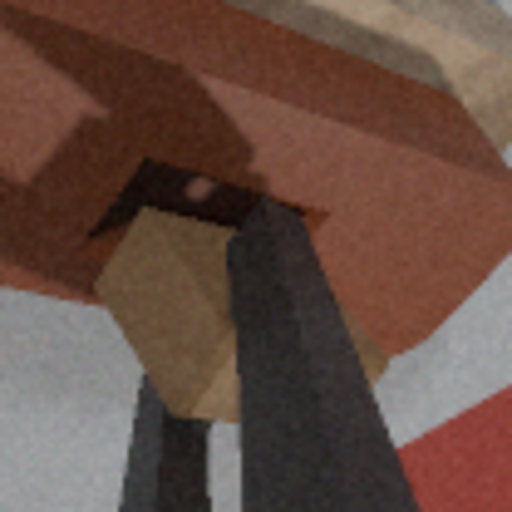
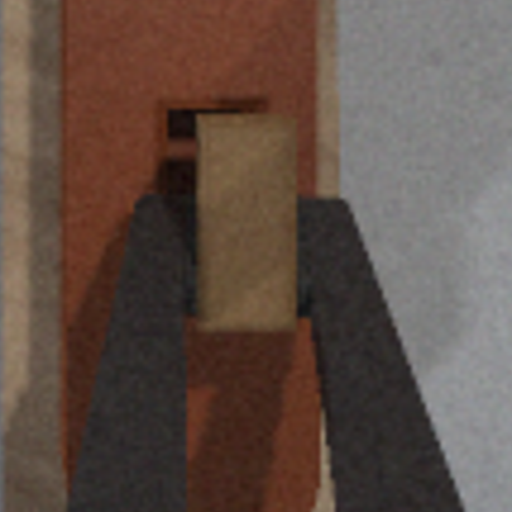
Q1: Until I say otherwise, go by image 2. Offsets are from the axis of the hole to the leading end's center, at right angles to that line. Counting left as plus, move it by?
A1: 2.8 mm

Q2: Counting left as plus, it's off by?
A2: -2.8 mm

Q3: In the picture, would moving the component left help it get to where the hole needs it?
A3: Yes

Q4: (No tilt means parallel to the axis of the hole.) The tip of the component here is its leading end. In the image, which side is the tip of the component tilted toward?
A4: Right

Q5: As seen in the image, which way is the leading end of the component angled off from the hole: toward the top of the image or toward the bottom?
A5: bottom
